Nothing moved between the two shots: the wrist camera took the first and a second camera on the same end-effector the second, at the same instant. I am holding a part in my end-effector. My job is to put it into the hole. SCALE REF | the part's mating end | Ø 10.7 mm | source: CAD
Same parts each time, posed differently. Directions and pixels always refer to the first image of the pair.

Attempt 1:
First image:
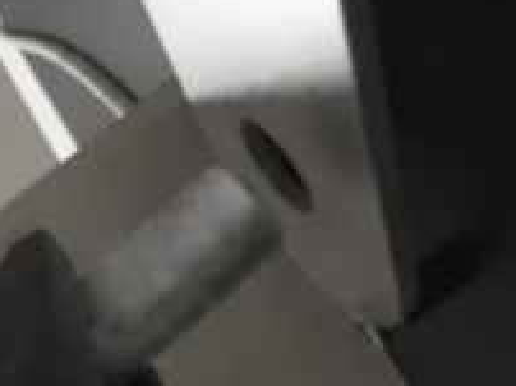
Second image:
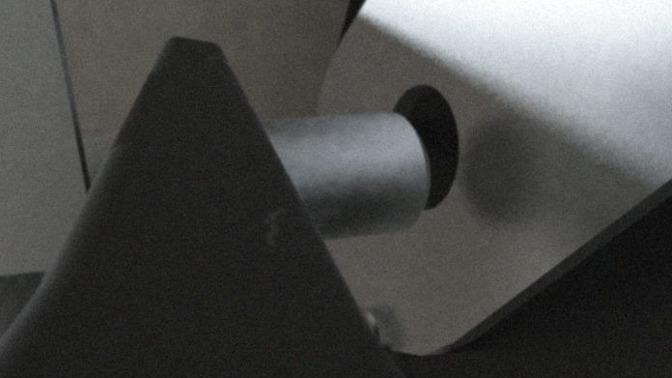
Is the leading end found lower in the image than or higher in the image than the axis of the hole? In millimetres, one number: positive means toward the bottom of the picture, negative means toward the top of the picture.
1.5
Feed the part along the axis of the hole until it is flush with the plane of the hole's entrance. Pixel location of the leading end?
[294, 172]
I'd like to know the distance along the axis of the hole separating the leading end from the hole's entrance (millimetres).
4.7

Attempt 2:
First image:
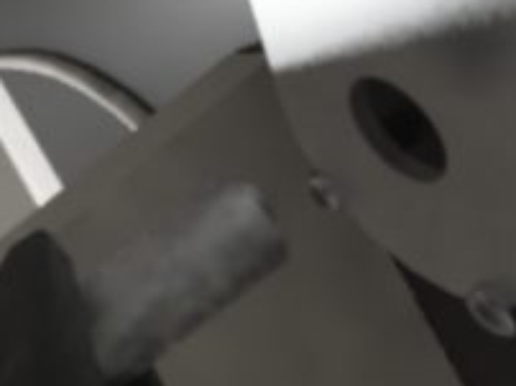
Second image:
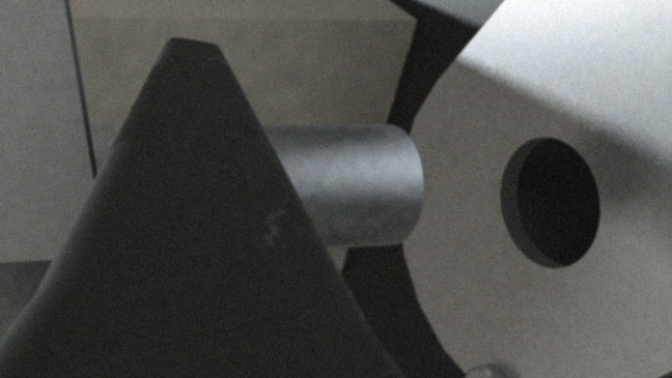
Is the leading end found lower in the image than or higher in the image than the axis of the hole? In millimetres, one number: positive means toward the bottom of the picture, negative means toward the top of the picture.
-2.1
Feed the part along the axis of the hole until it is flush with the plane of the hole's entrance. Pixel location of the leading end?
[363, 129]
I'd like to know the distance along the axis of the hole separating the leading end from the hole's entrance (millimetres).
13.0

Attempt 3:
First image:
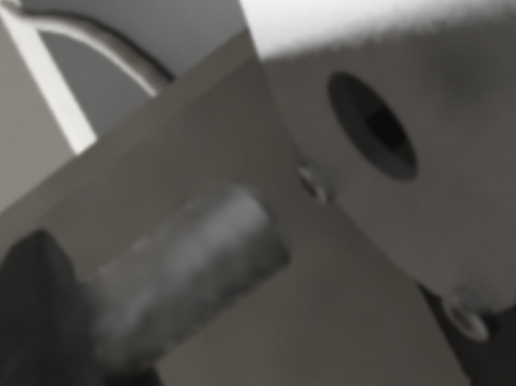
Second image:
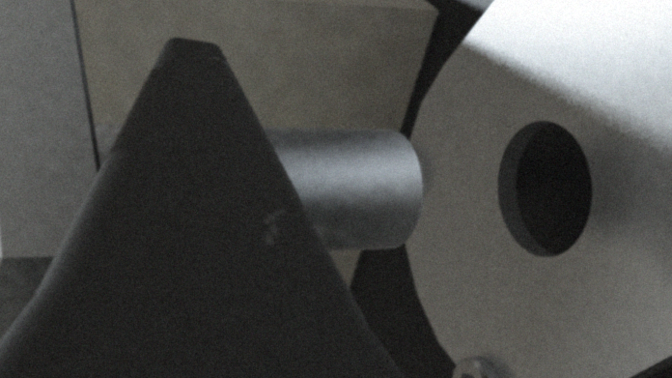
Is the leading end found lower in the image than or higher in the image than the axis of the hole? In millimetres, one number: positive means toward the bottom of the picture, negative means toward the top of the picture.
0.7
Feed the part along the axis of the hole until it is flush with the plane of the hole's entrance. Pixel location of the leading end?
[356, 147]
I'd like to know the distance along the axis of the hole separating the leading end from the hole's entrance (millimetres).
11.0
